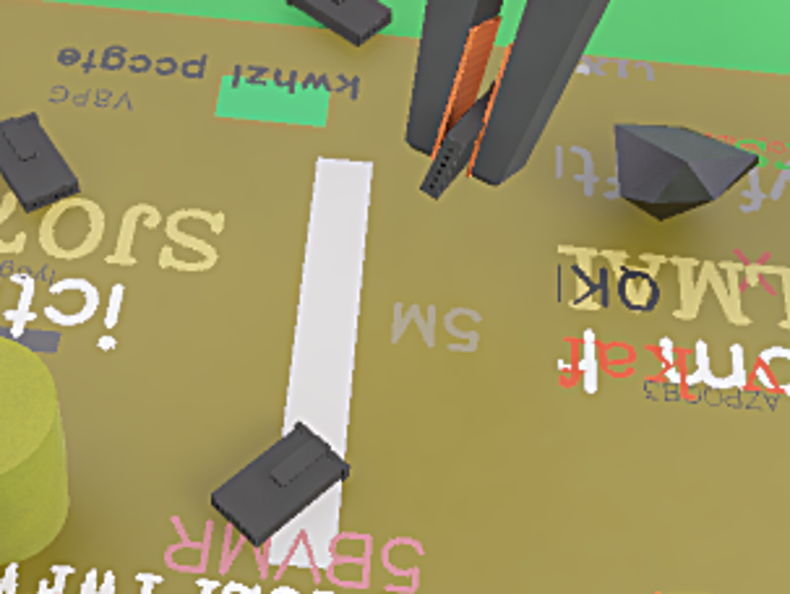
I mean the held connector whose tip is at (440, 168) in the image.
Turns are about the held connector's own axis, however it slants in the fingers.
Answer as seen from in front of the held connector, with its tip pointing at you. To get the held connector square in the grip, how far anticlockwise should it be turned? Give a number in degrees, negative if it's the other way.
12
